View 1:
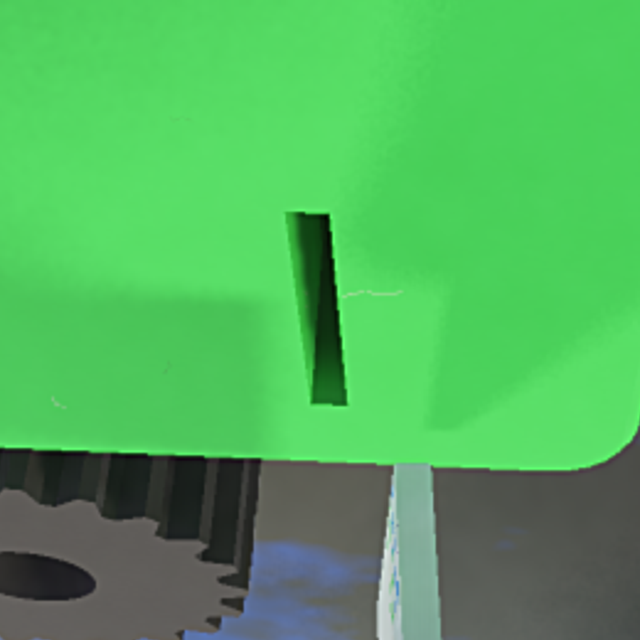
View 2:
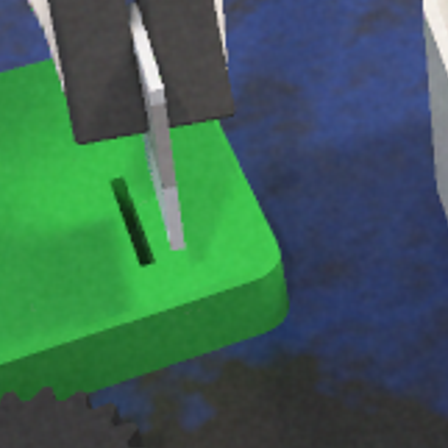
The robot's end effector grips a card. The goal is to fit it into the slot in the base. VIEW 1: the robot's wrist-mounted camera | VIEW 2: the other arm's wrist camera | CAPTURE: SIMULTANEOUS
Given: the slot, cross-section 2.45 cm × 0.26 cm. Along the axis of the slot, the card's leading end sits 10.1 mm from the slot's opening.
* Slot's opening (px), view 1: (319, 318)
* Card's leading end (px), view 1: (401, 540)
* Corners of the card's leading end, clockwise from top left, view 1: (394, 461), (430, 461), (407, 606), (377, 606)
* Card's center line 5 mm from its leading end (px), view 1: (405, 620)
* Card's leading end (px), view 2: (165, 203)
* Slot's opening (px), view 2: (131, 219)
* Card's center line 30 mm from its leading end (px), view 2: (144, 54)
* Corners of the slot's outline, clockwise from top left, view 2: (109, 180), (123, 176), (155, 262), (140, 267)
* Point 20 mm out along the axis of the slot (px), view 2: (107, 131)
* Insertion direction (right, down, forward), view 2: [0.04, 0.77, 0.64]
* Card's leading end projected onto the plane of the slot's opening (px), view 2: (176, 247)
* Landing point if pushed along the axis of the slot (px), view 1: (406, 394)
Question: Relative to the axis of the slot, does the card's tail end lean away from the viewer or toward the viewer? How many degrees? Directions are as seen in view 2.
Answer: 0°
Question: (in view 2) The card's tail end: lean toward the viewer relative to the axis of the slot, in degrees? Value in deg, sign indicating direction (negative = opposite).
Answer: 0
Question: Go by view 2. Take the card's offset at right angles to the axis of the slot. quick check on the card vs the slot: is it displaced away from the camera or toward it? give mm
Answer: toward the camera, 9.7 mm
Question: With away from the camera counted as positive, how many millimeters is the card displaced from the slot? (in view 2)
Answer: -9.7 mm
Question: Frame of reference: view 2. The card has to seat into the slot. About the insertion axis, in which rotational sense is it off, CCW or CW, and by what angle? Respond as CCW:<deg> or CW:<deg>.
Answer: CW:4
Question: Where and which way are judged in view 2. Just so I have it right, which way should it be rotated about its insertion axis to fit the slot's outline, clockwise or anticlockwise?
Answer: Anticlockwise
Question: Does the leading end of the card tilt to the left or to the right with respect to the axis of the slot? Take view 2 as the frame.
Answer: Left
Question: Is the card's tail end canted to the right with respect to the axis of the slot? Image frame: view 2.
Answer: Yes
